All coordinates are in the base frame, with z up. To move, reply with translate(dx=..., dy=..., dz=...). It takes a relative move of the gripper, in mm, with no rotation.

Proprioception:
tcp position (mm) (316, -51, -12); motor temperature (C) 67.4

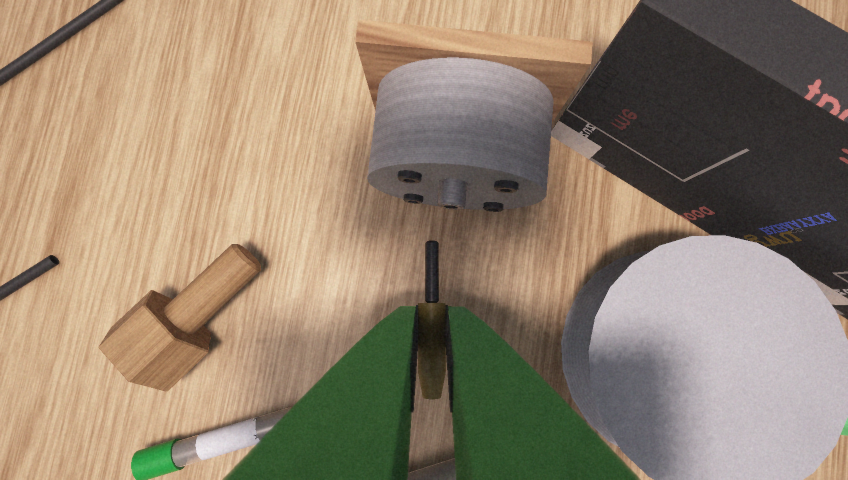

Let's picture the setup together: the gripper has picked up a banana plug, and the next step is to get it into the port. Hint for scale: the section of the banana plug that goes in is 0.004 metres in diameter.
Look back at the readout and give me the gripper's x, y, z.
(316, -51, -12)
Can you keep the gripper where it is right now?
translate(dx=0, dy=0, dz=0)
